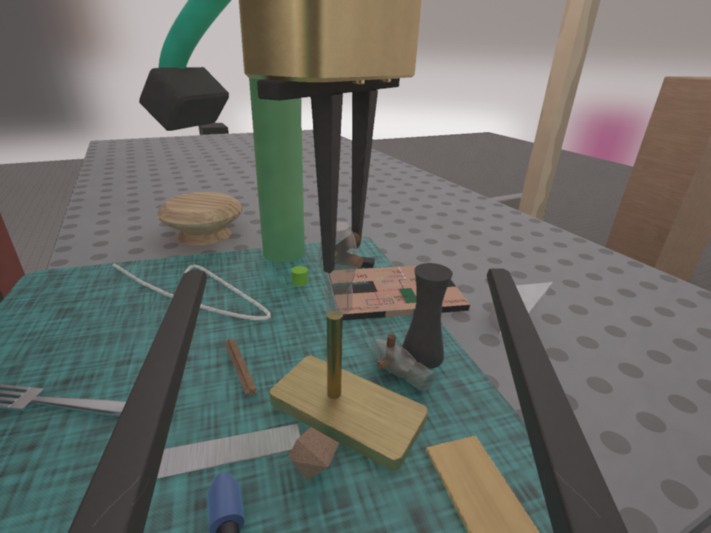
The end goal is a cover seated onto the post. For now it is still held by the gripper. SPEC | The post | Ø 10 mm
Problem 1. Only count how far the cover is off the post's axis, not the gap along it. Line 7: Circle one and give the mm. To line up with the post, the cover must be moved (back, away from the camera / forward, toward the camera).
Back, away from the camera, 3.0 mm
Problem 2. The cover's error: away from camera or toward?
Toward the camera.
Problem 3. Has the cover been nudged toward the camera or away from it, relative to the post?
Toward it
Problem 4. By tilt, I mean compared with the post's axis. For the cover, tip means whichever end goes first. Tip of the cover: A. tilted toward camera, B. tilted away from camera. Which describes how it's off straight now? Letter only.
B
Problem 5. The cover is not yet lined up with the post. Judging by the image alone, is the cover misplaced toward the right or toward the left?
Toward the right
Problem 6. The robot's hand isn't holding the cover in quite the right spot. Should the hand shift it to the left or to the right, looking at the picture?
It should shift it to the left.
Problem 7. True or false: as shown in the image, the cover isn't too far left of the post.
True
